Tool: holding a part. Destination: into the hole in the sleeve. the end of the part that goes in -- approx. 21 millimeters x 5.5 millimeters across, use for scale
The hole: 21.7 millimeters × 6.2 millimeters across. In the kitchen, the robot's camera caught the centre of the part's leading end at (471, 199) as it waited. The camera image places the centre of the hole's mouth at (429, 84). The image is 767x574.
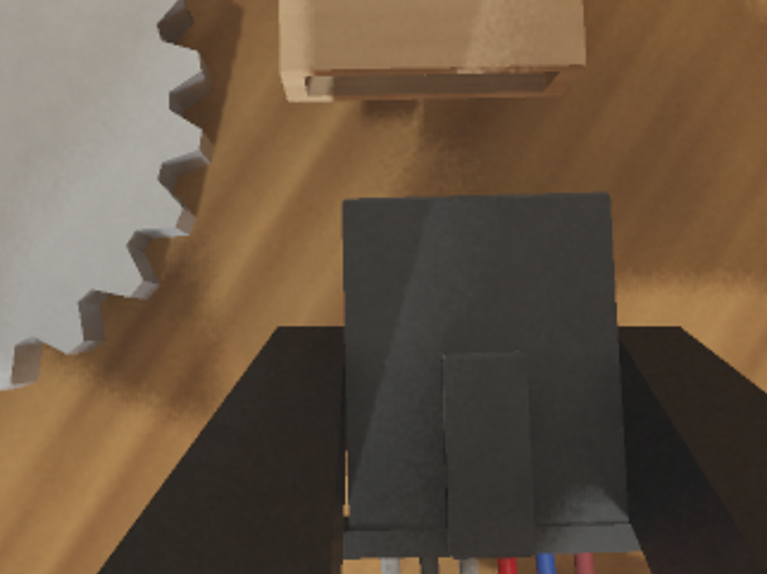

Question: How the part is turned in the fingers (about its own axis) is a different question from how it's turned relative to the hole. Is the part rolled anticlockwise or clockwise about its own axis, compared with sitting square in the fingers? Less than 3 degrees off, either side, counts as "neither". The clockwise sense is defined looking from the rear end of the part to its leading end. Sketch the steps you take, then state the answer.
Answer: Across its leading end, its midline runs from (342, 203) to (600, 196)
Square in the fingers, that would run from (342, 203) to (600, 196)
So it's rolled about 0°
=> neither

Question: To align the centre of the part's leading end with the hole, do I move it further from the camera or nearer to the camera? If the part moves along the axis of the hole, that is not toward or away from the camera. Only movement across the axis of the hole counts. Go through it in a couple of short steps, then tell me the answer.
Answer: Leading end at (471, 199), hole at (429, 84)
Gap along the axis ≈ 11.0 mm
Pushed straight in, it lands at (466, 68)
Its miss has a component of 14.3 px nearer to the camera
Scale that way ≈ 3.3 px/mm
Offset = 14.3 / 3.3 = 4.3 mm
=> further

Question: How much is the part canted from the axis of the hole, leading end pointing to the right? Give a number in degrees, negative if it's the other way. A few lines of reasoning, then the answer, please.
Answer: Leading end at (471, 199)
20 mm back along its center line: (481, 451)
If it were straight, that would be at (481, 451)
The difference has a component of 0.0 px to the right
At about 12.8 px/mm, that's 0.0 / 12.8 = 0.0 mm
Its rear end leans asin(0.0 / 20) = 0° that way
=> 0

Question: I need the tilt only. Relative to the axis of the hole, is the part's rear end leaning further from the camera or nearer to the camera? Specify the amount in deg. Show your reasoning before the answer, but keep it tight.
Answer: If it were straight, the part would be seen about 82° from end-on
It's seen about 82° from end-on
Its rear end leans 82 - 82 = 0°
=> 0 degrees

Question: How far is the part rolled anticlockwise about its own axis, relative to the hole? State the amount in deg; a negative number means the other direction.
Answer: +1

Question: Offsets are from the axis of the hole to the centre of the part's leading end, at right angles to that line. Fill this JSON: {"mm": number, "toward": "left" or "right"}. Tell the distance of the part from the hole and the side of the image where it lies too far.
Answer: {"mm": 3.2, "toward": "right"}

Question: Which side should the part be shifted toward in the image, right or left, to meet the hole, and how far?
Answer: Left, 3.2 mm
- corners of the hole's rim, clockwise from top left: (303, 76), (560, 71), (544, 91), (307, 96)
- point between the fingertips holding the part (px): (474, 384)
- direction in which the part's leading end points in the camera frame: [-0.03, -0.99, 0.11]
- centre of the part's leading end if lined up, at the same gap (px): (433, 208)
